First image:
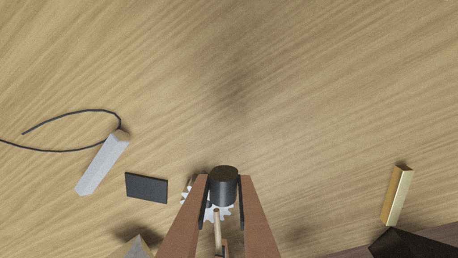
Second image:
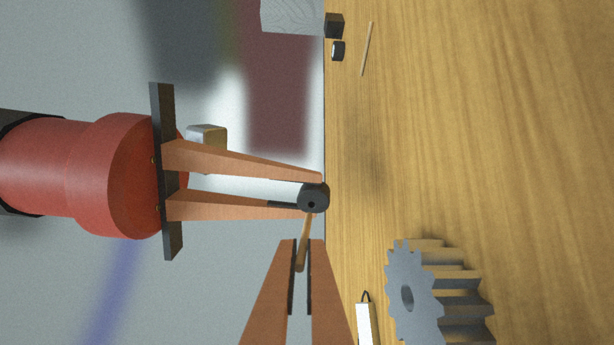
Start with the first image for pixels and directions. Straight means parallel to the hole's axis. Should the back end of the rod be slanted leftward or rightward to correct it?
It should be slanted leftward.
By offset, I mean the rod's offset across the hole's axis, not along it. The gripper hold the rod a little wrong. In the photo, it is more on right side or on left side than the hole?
Left side
